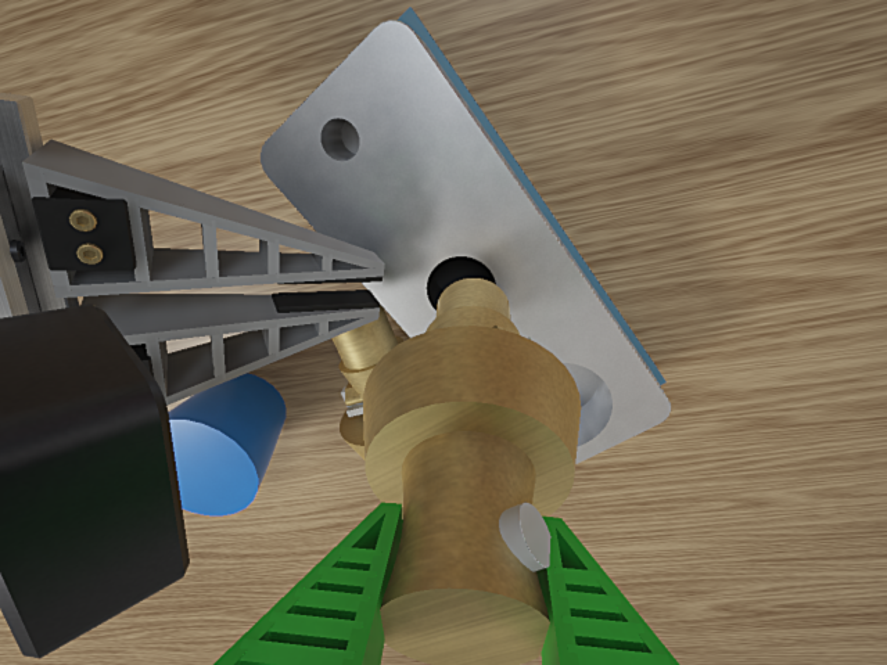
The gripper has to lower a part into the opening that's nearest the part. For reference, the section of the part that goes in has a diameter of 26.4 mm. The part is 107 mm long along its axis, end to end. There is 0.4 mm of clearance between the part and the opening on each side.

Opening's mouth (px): (461, 290)
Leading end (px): (473, 308)
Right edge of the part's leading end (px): (507, 311)
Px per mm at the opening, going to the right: 2.6
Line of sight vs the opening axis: 21°
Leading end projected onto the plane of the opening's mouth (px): (474, 297)
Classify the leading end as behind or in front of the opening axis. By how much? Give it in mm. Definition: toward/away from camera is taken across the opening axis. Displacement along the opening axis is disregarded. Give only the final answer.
2.4 mm behind
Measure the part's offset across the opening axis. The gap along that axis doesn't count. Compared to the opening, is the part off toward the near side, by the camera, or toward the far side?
Toward the far side, 2.4 mm.
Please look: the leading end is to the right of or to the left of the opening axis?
Right
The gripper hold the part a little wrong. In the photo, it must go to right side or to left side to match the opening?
Left side
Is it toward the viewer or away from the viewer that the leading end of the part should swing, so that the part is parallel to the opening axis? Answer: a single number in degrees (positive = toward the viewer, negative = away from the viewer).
-8
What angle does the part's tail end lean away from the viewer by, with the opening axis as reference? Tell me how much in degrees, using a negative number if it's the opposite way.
8
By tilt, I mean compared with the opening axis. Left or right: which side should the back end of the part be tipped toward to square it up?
Left
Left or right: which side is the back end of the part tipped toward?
Right
